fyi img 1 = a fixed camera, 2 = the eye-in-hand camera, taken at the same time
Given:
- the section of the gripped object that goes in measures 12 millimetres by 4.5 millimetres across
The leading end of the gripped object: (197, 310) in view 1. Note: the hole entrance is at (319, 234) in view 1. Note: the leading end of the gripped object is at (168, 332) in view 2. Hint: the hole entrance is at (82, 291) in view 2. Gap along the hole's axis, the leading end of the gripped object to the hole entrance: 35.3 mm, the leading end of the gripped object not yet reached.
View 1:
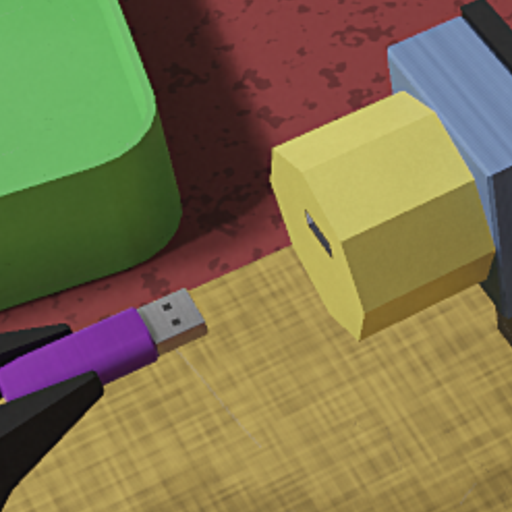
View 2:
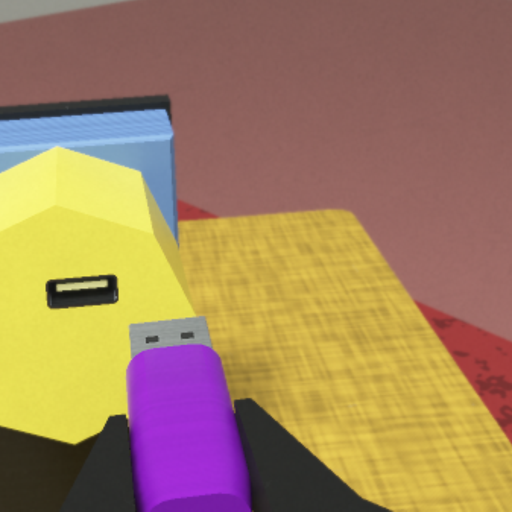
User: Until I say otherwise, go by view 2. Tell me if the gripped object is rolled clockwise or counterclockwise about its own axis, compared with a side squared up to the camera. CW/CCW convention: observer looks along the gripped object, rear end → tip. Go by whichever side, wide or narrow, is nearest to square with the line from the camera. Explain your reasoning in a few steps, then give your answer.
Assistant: Across its tip, its midline runs from (129, 336) to (206, 327)
Square to the camera, that would run from (129, 338) to (206, 325)
So it's rolled about 3° clockwise
Answer: clockwise
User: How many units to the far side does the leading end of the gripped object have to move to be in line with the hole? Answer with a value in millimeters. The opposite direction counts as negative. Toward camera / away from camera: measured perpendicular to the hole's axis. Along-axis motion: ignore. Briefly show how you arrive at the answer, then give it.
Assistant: View 2: tip at (168, 332), hole at (82, 291)
View 1: tip at (197, 310), hole at (319, 234)
Let g be the gap along the axis, d the offset away from view 2's camera, and s the offset to the right in view 2
s ≈ 13.8 mm
In view 2 it looks 6.8 mm out along the axis: 0.44 g + 0.89 d - 0.07 s = 6.8
In view 1 it looks 31.2 mm out along the axis: 0.98 g + 0.15 d - 0.15 s = 31.2
Solving: g = 35.3 mm, d = -8.7 mm
Answer: 8.7
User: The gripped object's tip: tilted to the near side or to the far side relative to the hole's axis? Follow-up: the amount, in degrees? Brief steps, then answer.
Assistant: Tip at (168, 332)
30 mm back along its center line: (186, 449)
If it were straight, that would be at (190, 448)
The difference has a component of 0.2 px to the far side
At about 6.91 px/mm, that's 0.2 / 6.91 = 0.0 mm
Its rear end leans asin(0.0 / 30) = 0° that way
Answer: 0 degrees
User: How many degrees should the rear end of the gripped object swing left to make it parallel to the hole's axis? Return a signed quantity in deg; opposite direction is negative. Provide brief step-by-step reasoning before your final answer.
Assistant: Tip at (168, 332)
30 mm back along its center line: (186, 449)
If it were straight, that would be at (190, 448)
The difference has a component of 5.0 px left
At about 7.91 px/mm, that's 5.0 / 7.91 = 0.6 mm
Its rear end leans asin(0.6 / 30) = 1° that way, so its tip points right
Answer: -1
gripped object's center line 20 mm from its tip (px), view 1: (112, 348)
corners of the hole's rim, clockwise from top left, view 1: (305, 210), (329, 244), (332, 258), (308, 225)
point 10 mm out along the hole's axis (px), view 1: (280, 252)
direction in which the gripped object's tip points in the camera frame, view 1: [0.85, -0.37, 0.37]
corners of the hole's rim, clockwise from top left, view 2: (48, 282), (114, 276), (116, 300), (50, 306)
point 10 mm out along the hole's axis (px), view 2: (83, 316)
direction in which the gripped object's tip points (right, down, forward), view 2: [-0.09, -0.24, 0.97]
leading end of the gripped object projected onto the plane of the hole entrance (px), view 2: (149, 240)
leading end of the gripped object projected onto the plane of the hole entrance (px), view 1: (339, 243)
